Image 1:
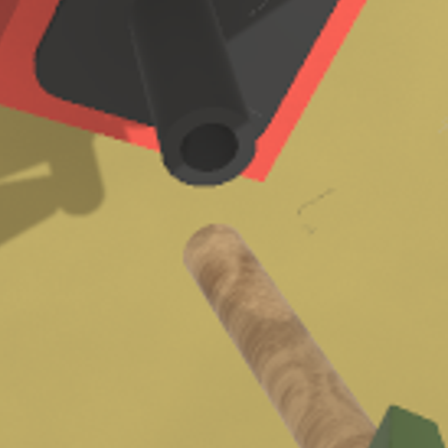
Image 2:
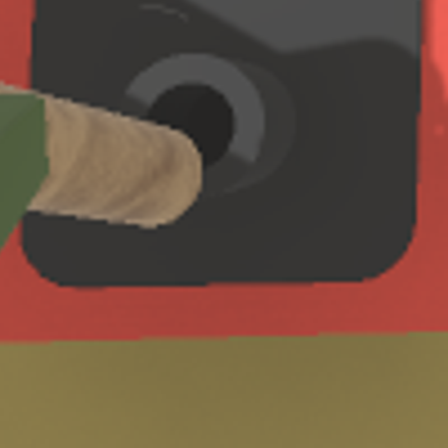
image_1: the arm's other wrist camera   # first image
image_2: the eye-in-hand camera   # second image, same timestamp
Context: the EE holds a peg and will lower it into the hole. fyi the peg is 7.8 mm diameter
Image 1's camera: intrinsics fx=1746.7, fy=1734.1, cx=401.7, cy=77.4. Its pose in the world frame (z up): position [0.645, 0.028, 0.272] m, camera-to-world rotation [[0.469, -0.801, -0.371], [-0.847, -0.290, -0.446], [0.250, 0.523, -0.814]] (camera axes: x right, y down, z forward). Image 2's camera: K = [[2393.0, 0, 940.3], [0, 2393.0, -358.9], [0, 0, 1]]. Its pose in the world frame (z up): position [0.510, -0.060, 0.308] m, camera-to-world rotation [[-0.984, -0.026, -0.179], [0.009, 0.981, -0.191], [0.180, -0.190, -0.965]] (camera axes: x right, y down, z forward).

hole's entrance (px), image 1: (209, 147)
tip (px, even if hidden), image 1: (211, 248)
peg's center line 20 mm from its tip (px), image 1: (266, 331)
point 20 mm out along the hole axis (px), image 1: (234, 234)
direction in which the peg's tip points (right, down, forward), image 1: [-0.41, -0.40, 0.82]
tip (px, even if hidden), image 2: (156, 176)
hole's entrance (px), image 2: (189, 127)
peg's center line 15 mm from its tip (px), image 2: (93, 163)
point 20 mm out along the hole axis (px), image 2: (159, 128)
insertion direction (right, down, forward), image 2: [-0.18, 0.19, 0.97]
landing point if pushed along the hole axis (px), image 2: (192, 169)
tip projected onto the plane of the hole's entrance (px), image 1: (183, 142)
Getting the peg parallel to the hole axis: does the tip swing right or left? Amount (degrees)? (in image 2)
10° left
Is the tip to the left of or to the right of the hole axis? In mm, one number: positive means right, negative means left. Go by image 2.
0.5
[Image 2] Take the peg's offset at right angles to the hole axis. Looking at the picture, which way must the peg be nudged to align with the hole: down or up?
Up
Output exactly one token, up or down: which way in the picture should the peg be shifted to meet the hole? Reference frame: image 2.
up
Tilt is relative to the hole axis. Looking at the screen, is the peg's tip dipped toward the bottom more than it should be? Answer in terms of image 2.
Yes
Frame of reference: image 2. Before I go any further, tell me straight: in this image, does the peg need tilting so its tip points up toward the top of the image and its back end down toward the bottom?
Yes
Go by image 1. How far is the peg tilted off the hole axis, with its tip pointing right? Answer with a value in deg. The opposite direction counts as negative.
-10
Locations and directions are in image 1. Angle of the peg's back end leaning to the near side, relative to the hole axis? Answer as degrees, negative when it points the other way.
5
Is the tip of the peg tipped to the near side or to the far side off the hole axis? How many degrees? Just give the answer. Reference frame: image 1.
5° to the far side
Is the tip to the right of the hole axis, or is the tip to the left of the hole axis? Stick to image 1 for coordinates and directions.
left
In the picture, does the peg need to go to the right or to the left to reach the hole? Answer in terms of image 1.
It needs to go to the right.
